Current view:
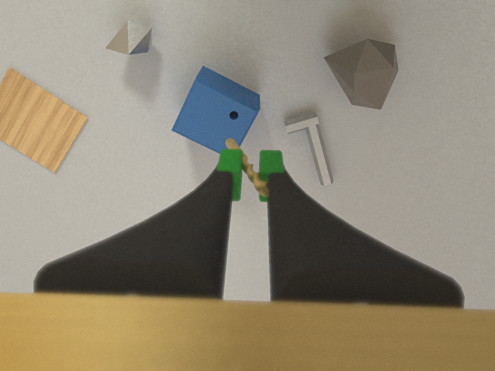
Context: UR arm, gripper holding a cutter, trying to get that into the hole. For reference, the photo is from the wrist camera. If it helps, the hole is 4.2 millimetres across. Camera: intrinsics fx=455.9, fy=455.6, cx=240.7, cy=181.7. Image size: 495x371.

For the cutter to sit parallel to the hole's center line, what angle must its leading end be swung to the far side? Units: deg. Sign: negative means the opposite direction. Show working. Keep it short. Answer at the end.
Leading end at (229,142)
50 mm back along its center line: (258,180)
If it were straight, that would be at (220,198)
The difference has a component of 21.3 px to the near side
At about 3.08 px/mm, that's 21.3 / 3.08 = 6.9 mm
Its rear end leans asin(6.9 / 50) = 8° that way, so its leading end points to the far side
Final answer: -8
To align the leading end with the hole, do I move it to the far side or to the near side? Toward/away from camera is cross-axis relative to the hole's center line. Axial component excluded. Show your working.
Leading end at (229,142), hole at (233,115)
Gap along the axis ≈ 32.5 mm
Pushed straight in, it lands at (233,119)
Its miss has a component of 3.6 px to the far side
Scale that way ≈ 2.11 px/mm
Offset = 3.6 / 2.11 = 1.7 mm
Final answer: near side
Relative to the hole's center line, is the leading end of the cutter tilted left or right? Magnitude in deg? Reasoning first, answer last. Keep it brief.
Leading end at (229,142)
50 mm back along its center line: (258,180)
If it were straight, that would be at (220,198)
The difference has a component of 33.7 px right
At about 3.4 px/mm, that's 33.7 / 3.4 = 9.9 mm
Its rear end leans asin(9.9 / 50) = 11° that way, so its leading end points left
Final answer: left, 11 deg
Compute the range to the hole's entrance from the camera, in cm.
21.1 cm
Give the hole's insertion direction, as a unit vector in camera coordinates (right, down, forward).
[0.03, -0.41, 0.91]
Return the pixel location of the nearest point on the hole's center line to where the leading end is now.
(230,138)
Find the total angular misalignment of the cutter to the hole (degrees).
14 deg
